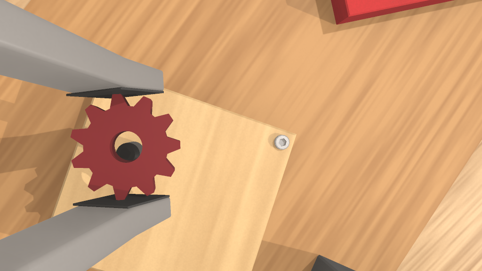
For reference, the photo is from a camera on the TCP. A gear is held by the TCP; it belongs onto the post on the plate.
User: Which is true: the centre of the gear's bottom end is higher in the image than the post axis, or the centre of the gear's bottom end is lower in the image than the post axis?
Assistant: Higher
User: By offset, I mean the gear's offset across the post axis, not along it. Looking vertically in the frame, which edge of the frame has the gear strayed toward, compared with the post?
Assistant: The top edge
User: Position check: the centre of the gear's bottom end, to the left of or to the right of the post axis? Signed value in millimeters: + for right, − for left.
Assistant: +1.7
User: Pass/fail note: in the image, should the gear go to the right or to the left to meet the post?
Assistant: To the left
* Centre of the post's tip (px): [127, 154]
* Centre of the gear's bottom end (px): [129, 145]
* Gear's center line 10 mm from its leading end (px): [126, 146]
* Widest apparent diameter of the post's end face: 15 px
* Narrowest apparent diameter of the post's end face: 15 px
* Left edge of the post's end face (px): [119, 154]
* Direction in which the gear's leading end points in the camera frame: [-0.16, -0.01, 0.99]
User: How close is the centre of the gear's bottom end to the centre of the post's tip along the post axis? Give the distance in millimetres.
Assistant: Can't tell exactly when looking along the axis: probably 0 to 13 mm. A side view would settle it.
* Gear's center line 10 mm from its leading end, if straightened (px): [126, 146]
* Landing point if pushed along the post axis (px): [132, 145]
